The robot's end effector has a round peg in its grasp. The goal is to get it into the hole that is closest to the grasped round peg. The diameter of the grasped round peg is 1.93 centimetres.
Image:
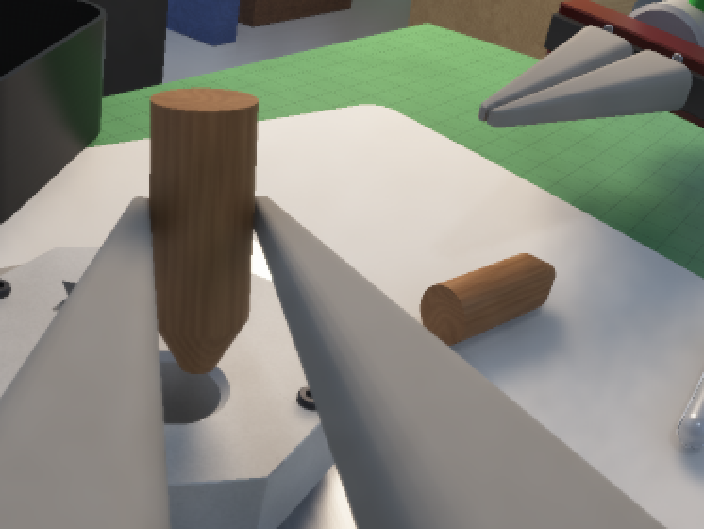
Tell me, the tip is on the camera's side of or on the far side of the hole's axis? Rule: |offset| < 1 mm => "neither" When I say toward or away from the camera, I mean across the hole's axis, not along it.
Camera's side

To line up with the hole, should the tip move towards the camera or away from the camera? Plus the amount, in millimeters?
1.8 mm away

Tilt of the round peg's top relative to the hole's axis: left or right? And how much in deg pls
4 degrees left

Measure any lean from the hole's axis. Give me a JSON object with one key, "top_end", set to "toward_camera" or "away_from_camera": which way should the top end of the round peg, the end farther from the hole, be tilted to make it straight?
{"top_end": "toward_camera"}

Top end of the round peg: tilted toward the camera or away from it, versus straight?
Away

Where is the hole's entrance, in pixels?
[171, 385]

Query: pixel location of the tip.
[197, 365]

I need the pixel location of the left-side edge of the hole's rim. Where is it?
[120, 379]

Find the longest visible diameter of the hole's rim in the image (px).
101

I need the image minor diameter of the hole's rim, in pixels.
62

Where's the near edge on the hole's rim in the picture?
[166, 417]

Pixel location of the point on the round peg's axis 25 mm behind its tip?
[200, 248]

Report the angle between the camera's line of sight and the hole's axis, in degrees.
51

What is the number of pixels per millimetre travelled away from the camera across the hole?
3.1

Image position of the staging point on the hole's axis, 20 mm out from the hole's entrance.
[179, 304]

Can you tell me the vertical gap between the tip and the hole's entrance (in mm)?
7.2

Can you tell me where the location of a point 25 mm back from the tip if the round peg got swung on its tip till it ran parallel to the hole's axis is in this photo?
[210, 257]

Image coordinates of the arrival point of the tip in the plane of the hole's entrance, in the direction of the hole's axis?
[193, 393]
